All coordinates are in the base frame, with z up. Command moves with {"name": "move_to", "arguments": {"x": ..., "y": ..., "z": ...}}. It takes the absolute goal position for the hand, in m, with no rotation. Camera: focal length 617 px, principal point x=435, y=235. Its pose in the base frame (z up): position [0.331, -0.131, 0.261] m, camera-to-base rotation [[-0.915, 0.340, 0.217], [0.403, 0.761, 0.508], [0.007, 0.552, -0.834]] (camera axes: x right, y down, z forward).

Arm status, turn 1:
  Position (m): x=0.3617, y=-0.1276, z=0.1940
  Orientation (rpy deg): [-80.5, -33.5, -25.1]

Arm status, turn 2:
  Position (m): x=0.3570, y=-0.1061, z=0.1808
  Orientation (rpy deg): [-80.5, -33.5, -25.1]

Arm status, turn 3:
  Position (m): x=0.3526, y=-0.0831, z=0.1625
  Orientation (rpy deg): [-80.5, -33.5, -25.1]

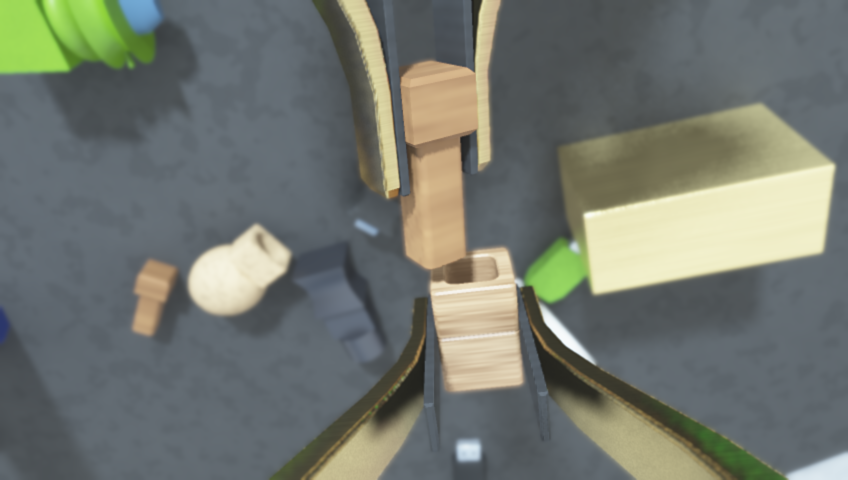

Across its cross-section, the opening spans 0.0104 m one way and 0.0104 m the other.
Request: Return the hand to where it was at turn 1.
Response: {"name": "move_to", "arguments": {"x": 0.3617, "y": -0.1276, "z": 0.1940}}
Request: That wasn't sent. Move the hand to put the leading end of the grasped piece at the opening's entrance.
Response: {"name": "move_to", "arguments": {"x": 0.3482, "y": -0.0759, "z": 0.1603}}
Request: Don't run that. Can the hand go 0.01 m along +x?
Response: {"name": "move_to", "arguments": {"x": 0.3626, "y": -0.0831, "z": 0.1625}}
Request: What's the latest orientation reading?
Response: [-80.5, -33.5, -25.1]
